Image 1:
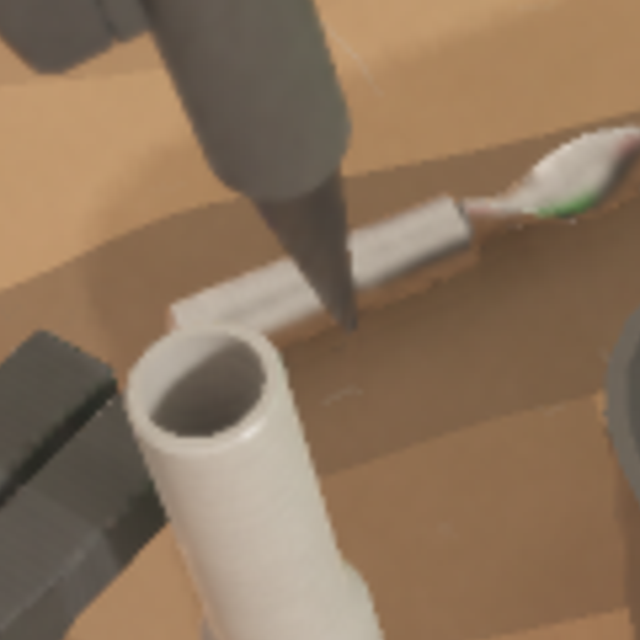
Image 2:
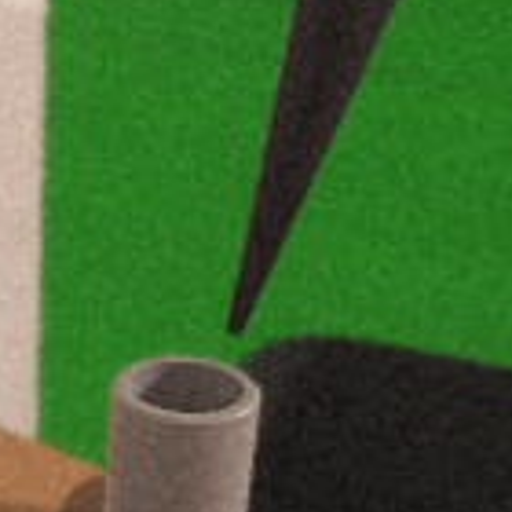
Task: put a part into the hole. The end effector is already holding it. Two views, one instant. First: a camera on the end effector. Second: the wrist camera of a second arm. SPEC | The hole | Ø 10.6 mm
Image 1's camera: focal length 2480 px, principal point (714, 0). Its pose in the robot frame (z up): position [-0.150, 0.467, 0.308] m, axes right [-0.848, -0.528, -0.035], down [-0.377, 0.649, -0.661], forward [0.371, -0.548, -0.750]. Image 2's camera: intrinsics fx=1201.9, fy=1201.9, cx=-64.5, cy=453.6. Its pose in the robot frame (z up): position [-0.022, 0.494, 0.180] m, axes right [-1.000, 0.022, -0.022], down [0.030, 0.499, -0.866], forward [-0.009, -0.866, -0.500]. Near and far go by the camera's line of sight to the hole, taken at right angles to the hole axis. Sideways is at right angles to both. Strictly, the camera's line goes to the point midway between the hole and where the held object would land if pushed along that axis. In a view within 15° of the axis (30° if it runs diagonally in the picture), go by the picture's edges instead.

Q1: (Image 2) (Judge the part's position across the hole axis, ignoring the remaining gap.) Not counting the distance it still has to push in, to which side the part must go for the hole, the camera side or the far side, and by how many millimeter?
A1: To the camera side, 12.6 mm.
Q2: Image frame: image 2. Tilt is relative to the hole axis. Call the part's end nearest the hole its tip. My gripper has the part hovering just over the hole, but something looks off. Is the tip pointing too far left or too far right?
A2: Too far left.
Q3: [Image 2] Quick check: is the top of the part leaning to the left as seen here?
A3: No.
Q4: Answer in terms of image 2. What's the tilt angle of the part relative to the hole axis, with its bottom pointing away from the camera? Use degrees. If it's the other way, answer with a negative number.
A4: 8
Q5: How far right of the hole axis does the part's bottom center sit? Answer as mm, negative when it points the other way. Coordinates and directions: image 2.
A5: 4.0
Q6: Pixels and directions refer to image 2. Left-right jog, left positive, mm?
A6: 4.0 mm
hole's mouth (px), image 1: (203, 384)
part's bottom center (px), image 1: (348, 323)
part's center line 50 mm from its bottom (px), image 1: (248, 57)
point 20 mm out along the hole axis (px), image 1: (155, 247)
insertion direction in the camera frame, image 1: [0.03, 0.66, 0.75]
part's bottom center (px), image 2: (233, 331)
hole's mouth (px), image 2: (185, 386)
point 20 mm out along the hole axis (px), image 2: (205, 174)
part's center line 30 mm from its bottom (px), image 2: (331, 37)
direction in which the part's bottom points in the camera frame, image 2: [-0.12, 0.76, 0.64]
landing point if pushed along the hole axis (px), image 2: (233, 334)
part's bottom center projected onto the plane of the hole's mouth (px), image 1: (348, 325)
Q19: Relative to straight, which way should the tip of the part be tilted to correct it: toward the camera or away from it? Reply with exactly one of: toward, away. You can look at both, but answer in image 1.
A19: toward
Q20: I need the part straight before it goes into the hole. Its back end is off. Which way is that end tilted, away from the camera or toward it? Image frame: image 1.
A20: Toward the camera.
